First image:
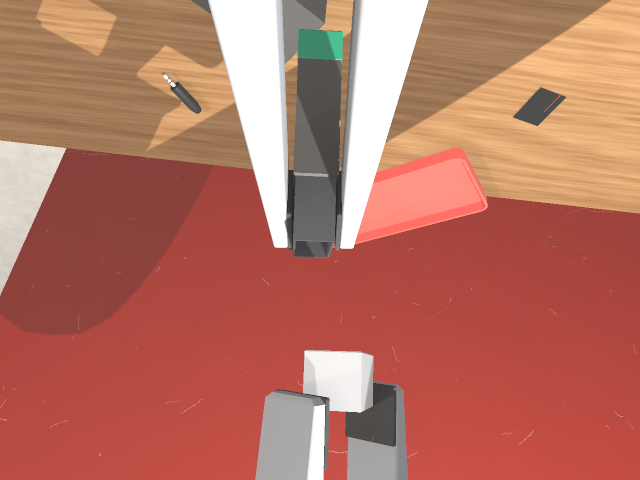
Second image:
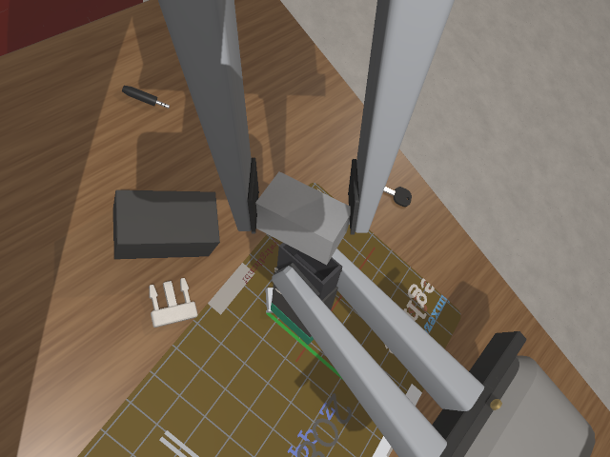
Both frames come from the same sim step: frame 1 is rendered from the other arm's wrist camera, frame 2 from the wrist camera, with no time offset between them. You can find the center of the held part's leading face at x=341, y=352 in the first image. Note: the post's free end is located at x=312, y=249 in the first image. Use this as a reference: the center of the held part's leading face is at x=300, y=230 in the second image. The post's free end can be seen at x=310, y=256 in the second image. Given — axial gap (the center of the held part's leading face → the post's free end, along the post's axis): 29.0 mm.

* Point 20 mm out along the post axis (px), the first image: x=309, y=319
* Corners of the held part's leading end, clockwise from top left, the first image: x=304, y=349, x=361, y=351, x=373, y=355, x=325, y=353
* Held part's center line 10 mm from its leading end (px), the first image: x=340, y=390
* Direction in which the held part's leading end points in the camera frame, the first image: [0.04, -0.97, 0.24]
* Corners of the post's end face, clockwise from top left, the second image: x=279, y=245, x=298, y=229, x=342, y=266, x=323, y=284
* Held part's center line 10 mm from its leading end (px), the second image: x=303, y=213
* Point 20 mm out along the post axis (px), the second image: x=316, y=228
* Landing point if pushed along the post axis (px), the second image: x=294, y=270
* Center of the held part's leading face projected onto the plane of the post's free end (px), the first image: x=343, y=250
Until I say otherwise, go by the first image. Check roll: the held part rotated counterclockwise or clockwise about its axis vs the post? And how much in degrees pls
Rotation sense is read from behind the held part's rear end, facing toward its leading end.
14.6 degrees counterclockwise
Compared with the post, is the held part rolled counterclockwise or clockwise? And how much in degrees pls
14.6 degrees counterclockwise
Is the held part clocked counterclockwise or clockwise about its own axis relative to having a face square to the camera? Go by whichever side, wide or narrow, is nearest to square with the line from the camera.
Counterclockwise
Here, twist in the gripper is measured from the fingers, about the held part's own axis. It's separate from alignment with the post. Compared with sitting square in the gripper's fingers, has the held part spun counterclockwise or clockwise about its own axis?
Clockwise
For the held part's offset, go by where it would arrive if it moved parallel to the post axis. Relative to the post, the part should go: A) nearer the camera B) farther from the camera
A
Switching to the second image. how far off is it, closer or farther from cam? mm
closer, 7.5 mm
